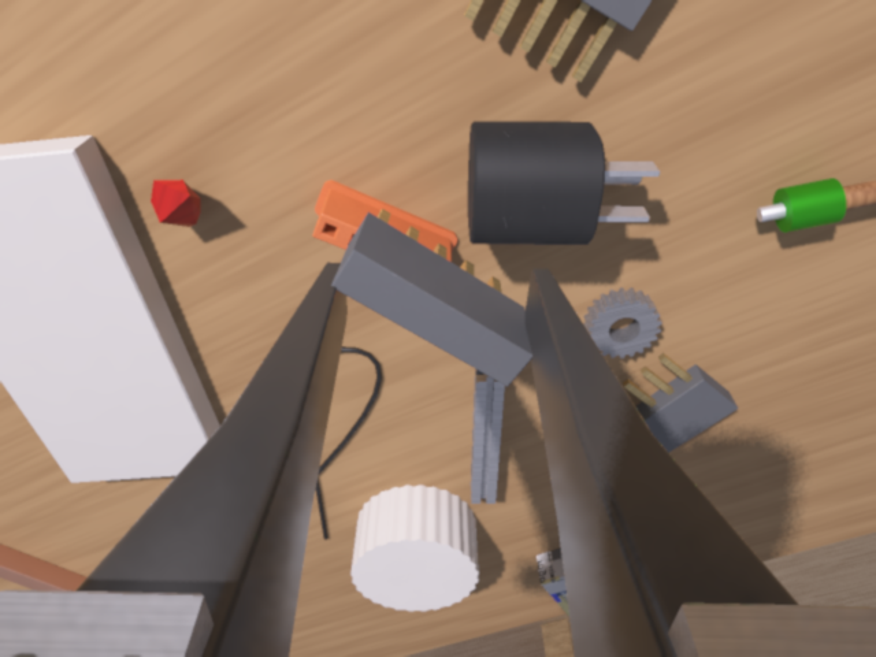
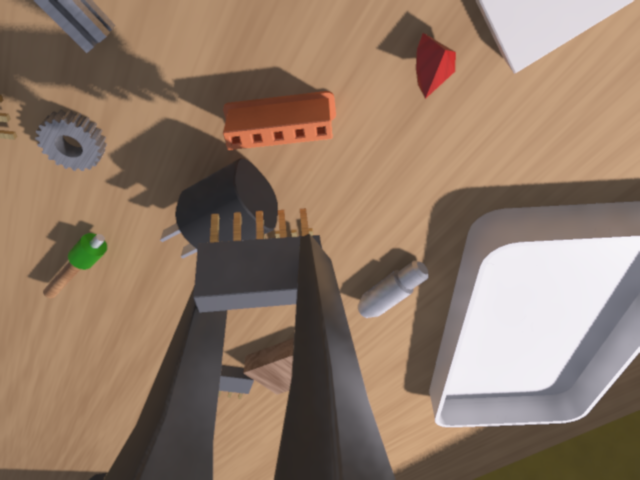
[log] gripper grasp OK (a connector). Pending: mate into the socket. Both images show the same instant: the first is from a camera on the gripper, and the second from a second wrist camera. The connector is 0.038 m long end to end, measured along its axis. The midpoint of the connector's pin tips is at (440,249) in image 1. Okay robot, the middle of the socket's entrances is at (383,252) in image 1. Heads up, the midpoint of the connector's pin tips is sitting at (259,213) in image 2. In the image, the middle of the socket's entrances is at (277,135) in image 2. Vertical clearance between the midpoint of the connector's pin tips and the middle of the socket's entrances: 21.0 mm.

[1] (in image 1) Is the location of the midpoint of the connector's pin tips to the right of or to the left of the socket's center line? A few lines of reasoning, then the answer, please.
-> Leading end at (440,249), socket at (383,252)
Gap along the axis ≈ 21.0 mm
Pushed straight in, it lands at (440,211)
Its miss has a component of 53.6 px to the right
Scale that way ≈ 3.58 px/mm
Offset = 53.6 / 3.58 = 15.0 mm
Final answer: right
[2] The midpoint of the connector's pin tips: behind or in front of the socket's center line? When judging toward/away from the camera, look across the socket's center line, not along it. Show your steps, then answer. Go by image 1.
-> Image 1: leading end at (440,249), socket at (383,252)
Image 2: leading end at (259,213), socket at (277,135)
Let g be the gap along the axis, d the offset away from image 1's camera, and s the offset to the right in image 1
s ≈ 15.0 mm
In image 1 it looks -3.0 mm out along the axis: 0.5 g + 0.86 d - 0.07 s = -3.0
In image 2 it looks 28.4 mm out along the axis: 0.53 g - 0.7 d + 0.48 s = 28.4
Solving: g = 20.9 mm, d = -14.4 mm
Final answer: in front
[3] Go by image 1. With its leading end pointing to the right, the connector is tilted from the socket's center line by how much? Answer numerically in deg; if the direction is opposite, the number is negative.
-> 2
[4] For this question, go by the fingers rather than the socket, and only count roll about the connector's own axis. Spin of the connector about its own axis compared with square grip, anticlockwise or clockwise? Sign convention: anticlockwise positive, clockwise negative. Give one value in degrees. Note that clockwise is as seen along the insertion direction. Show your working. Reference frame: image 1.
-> Across its leading end, its midline runs from (379,212) to (497,284)
Square in the fingers, that would run from (370,246) to (510,252)
So it's rolled about 31° clockwise
Final answer: -31
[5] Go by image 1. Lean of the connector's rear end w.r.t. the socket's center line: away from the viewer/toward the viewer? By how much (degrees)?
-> toward, 7°
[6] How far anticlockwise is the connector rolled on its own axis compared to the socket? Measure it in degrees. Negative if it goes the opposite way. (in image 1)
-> -7
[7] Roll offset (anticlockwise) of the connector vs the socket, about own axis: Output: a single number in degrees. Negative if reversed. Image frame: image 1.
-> -7
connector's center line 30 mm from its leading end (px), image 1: (436,304)
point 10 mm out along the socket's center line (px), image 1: (380,270)
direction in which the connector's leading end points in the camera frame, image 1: [0.03, -0.49, 0.87]
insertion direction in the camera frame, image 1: [0.00, -0.60, 0.80]
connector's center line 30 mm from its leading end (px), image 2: (261,280)
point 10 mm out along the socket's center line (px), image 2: (276,151)
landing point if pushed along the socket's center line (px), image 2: (263,178)
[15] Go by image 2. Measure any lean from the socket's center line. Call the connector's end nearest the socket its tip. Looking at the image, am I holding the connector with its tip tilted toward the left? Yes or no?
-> Yes
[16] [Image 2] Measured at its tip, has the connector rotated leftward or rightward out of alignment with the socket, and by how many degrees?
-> Leftward, 6°
